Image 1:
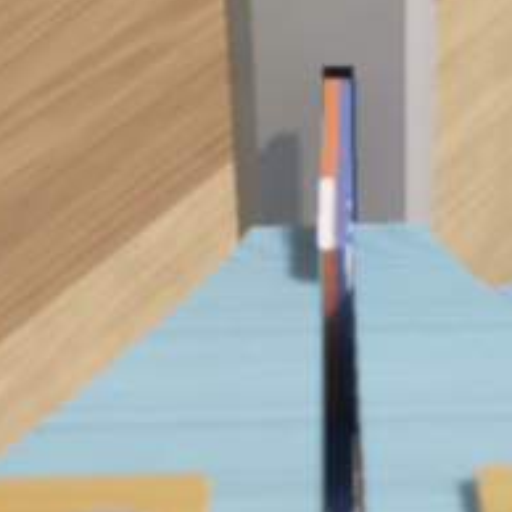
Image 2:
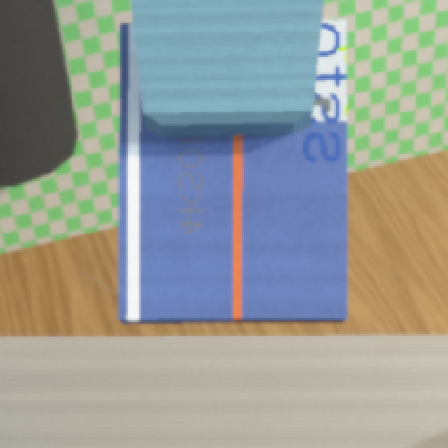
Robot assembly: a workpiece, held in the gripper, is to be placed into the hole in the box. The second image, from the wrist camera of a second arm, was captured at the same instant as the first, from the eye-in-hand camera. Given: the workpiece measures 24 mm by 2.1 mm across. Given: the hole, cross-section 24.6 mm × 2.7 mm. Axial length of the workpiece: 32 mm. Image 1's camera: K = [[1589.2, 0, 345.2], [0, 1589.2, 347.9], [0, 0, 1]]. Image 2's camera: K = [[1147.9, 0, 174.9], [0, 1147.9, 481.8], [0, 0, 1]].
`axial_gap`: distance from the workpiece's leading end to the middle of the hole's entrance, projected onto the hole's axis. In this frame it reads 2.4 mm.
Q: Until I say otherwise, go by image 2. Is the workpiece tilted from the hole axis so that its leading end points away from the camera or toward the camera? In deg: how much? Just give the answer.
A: 0 degrees
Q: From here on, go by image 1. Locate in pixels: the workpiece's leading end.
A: (340, 207)
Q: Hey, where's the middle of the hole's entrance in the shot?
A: (341, 197)
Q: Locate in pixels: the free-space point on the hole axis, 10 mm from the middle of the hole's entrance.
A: (339, 247)
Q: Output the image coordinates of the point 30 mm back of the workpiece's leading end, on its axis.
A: (338, 383)
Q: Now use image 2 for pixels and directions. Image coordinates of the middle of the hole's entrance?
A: (231, 344)
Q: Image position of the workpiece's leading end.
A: (232, 322)
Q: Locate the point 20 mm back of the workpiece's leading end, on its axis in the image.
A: (232, 135)
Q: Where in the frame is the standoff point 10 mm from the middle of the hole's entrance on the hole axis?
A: (231, 250)
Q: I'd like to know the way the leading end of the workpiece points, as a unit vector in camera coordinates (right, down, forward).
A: [0.00, 1.00, -0.03]
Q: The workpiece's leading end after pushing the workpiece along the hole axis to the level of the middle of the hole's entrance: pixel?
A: (232, 344)
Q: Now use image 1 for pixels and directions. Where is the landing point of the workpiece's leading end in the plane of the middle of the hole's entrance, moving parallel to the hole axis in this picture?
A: (341, 196)
